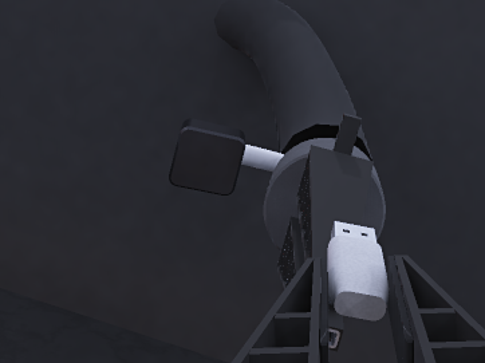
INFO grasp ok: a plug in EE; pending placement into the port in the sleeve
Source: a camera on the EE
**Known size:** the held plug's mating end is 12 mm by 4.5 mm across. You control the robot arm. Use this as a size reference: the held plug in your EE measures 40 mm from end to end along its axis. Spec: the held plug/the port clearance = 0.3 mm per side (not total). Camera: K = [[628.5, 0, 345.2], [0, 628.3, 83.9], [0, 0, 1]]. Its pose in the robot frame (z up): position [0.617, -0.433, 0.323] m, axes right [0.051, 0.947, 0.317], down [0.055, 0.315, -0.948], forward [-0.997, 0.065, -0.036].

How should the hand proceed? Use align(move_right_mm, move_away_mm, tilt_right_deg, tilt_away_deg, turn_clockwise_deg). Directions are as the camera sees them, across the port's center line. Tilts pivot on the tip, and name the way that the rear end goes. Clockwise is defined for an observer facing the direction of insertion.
align(-11.7, 56.3, 0, -4, 3)
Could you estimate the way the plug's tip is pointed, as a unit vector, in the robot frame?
[-0.99, -0.02, 0.13]
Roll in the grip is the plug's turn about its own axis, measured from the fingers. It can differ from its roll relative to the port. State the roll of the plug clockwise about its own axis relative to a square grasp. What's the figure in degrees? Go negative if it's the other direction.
13
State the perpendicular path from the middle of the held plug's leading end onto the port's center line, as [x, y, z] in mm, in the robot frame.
[-3.8, 8.1, -56.8]
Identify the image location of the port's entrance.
[319, 335]
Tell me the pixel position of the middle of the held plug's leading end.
[352, 231]
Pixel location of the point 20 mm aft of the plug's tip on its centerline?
[356, 264]
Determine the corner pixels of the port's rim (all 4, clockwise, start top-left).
[304, 325], [337, 333], [333, 345], [301, 337]
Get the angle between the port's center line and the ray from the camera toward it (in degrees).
28
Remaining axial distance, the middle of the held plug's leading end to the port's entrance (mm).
46.0 mm
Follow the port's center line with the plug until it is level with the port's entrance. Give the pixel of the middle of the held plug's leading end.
[347, 187]
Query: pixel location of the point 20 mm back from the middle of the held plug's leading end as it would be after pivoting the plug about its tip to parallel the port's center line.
[355, 258]
